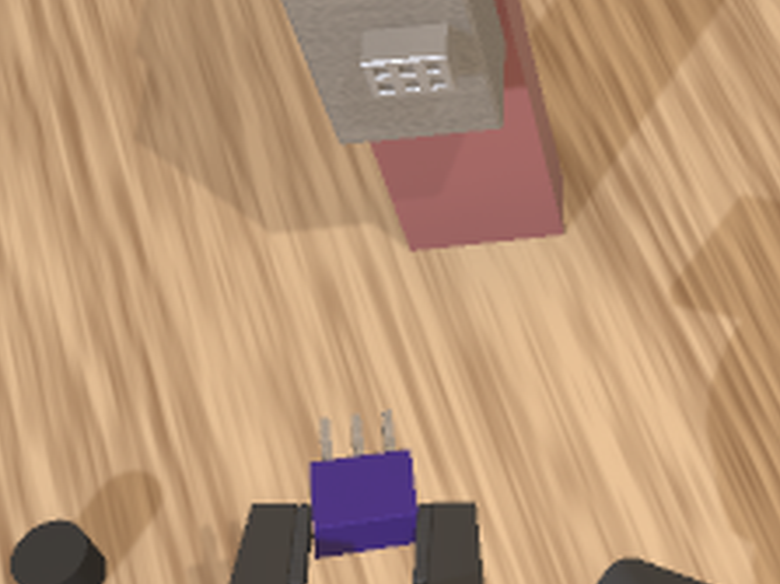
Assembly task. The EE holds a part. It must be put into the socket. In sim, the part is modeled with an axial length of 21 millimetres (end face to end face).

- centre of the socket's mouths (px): (409, 78)
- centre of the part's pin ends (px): (355, 423)
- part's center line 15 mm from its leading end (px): (363, 502)
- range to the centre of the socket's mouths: 37.8 cm
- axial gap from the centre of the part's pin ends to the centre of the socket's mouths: 78.2 mm
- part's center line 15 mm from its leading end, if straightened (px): (350, 504)
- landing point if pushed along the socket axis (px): (379, 71)
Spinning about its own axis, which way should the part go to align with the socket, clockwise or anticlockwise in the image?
It should go anticlockwise.
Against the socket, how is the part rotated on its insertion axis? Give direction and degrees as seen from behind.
Clockwise 13°
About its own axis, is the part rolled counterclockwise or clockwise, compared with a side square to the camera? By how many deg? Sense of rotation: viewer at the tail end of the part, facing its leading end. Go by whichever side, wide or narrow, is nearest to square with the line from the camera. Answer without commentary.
3° clockwise
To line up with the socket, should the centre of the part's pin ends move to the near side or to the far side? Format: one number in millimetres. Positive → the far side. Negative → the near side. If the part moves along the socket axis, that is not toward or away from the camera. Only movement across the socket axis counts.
2.0
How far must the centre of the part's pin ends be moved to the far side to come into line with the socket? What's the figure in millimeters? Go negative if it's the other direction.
2.0
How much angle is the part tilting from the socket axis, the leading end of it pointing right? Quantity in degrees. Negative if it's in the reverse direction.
-8
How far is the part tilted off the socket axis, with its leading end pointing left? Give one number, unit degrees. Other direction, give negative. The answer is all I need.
8
